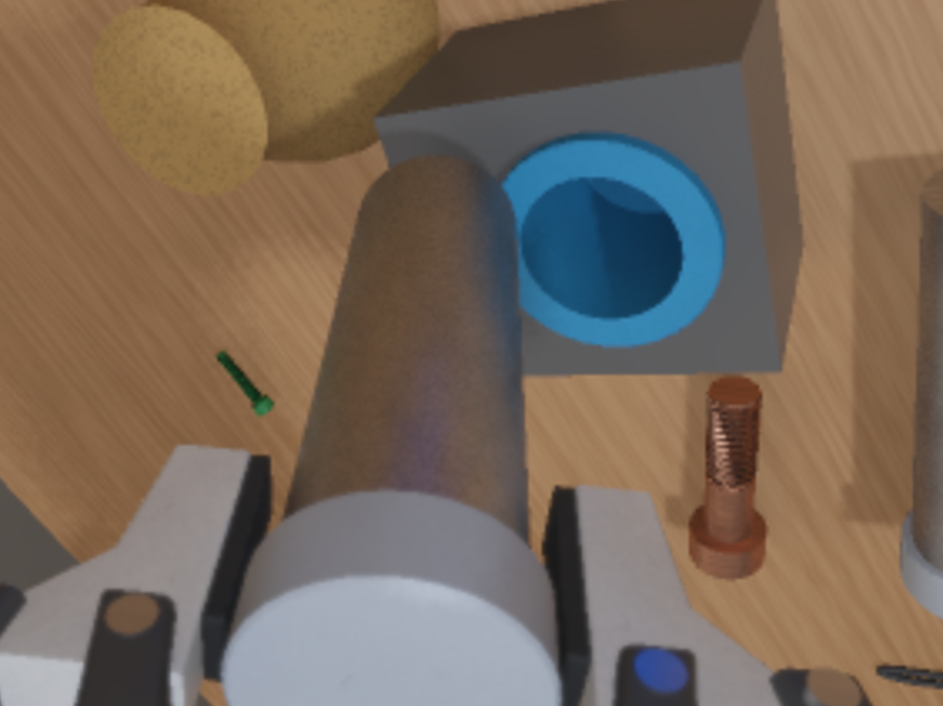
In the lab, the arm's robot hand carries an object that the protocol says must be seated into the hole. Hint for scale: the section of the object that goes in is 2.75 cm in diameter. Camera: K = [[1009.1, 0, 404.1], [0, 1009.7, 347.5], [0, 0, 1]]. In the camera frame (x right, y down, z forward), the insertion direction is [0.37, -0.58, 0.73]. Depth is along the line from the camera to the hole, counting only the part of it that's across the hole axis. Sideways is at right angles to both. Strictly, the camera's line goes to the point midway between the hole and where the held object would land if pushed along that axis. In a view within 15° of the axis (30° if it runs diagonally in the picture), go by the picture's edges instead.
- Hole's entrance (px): (599, 251)
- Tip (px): (436, 229)
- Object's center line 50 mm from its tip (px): (418, 405)
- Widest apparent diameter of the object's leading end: 159 px
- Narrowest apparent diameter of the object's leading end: 142 px
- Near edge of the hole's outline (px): (640, 189)
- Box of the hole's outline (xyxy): [521, 176, 683, 319]
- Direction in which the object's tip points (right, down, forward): [0.07, -0.56, 0.83]
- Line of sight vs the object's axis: 27°
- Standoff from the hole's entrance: 9 mm
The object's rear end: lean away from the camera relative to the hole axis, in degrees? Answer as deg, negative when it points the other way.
-11
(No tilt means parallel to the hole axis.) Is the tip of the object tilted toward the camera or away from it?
away
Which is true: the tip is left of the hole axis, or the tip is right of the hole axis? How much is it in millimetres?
Left, 26 mm
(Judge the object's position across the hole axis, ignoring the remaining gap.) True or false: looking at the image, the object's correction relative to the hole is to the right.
True
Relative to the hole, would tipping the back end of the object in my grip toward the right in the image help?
No
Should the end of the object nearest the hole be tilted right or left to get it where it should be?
right
